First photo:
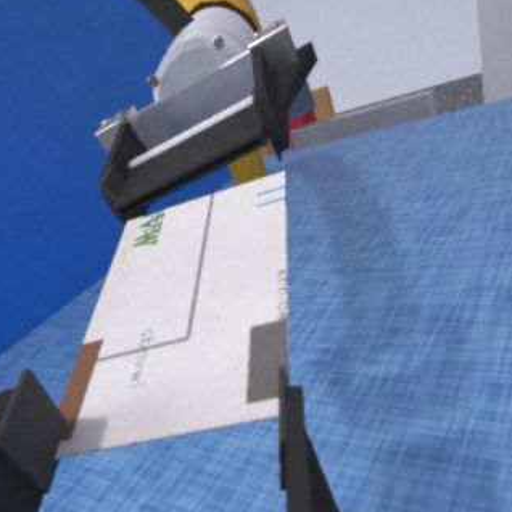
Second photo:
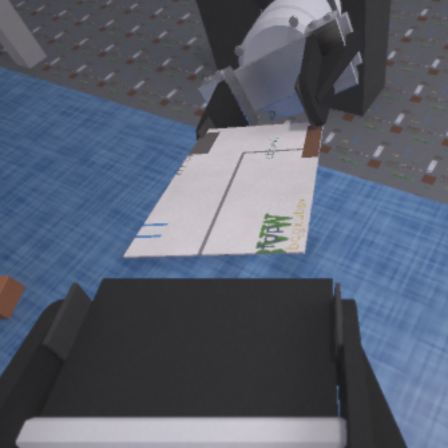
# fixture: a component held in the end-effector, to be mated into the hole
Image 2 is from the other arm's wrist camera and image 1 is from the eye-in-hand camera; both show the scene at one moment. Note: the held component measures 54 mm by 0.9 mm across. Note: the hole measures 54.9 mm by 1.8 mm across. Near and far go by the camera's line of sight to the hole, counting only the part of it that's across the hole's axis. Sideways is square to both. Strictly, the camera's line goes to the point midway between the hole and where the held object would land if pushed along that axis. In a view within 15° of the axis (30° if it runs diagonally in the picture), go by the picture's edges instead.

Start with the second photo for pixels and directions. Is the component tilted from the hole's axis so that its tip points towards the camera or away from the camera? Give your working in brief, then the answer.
Tip at (211, 255)
50 mm back along its center line: (246, 167)
If it were straight, that would be at (234, 156)
The difference has a component of 6.3 px away from the camera
At about 2.3 px/mm, that's 6.3 / 2.3 = 2.7 mm
Its rear end leans asin(2.7 / 50) = 3° that way, so its tip points towards the camera
Answer: towards
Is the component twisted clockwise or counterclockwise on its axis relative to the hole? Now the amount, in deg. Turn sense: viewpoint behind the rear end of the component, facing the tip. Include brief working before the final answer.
Across its tip, its midline runs from (128, 257) to (299, 253)
Matched to the hole, that would run from (124, 250) to (300, 260)
So it's rolled about 6° clockwise
Answer: clockwise, 6°
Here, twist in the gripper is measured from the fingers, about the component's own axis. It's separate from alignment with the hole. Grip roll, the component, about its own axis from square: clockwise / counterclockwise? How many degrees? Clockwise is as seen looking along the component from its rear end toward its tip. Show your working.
Across its tip, its midline runs from (128, 257) to (299, 253)
Square in the fingers, that would run from (144, 276) to (290, 230)
So it's rolled about 18° counterclockwise
Answer: counterclockwise, 18°
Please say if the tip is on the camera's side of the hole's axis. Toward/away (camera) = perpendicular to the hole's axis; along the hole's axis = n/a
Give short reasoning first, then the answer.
The second photo: tip at (211, 255), hole at (219, 283)
The first photo: tip at (203, 198), hole at (187, 177)
Let g be the gap along the axis, d the offset away from the second photo's camera, and s the offset to the right in the second photo
s ≈ -3.7 mm
In the second photo it looks 7.4 mm out along the axis: 0.79 g - 0.61 d - 0.01 s = 7.4
In the first photo it looks 6.3 mm across the axis (right is positive): 0.92 d - 0.39 s = 6.3
Solving: g = 13.4 mm, d = 5.3 mm
Answer: no
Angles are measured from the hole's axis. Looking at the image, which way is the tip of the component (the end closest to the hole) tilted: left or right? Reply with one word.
left
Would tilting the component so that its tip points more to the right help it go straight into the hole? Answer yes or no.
yes
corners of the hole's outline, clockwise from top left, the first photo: (119, 209), (258, 137), (260, 143), (122, 213)
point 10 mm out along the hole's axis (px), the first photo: (183, 190)
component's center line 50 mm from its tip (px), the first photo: (181, 309)
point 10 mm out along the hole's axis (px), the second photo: (225, 254)
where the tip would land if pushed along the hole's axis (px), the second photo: (202, 291)
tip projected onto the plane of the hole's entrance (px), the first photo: (206, 181)
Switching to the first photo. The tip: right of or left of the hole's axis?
right
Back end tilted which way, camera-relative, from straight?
Away from the camera.
